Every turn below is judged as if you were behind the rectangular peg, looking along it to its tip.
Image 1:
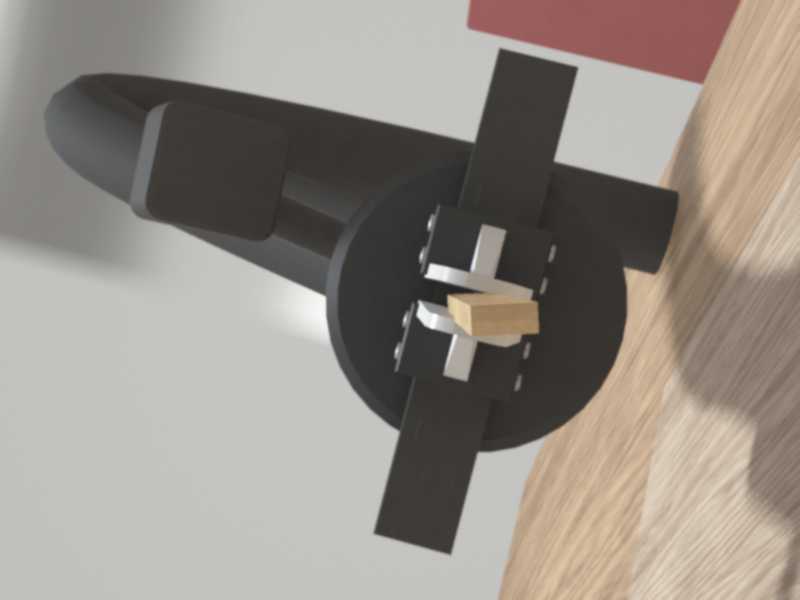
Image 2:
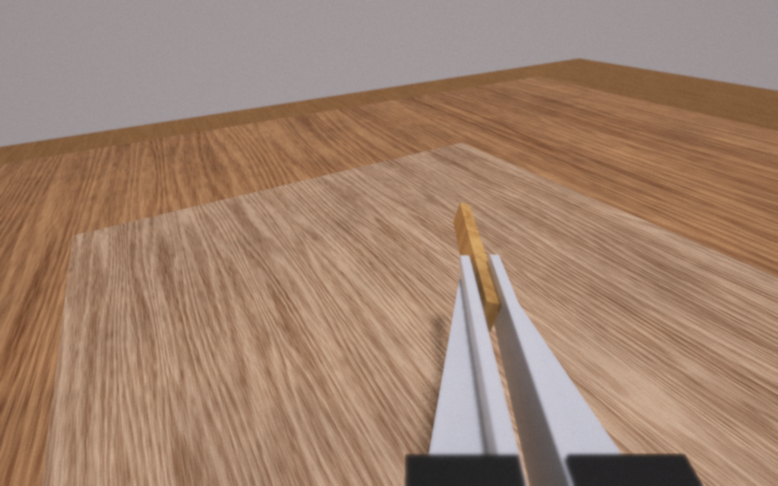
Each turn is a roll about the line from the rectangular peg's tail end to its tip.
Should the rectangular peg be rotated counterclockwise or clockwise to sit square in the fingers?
counterclockwise

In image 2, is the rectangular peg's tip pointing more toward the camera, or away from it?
away

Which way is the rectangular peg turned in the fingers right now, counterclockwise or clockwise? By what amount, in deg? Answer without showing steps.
clockwise, 17°
